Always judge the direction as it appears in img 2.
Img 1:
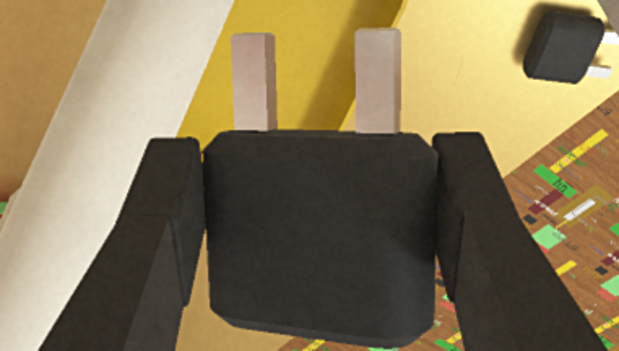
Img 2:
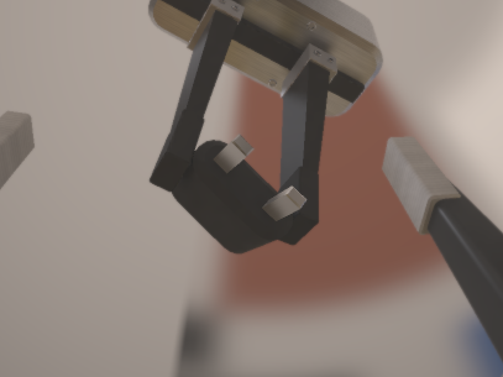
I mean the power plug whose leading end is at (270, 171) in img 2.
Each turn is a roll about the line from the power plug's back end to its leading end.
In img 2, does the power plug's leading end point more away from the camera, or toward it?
Toward
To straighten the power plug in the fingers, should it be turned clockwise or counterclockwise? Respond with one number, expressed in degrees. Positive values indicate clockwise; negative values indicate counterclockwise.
-22
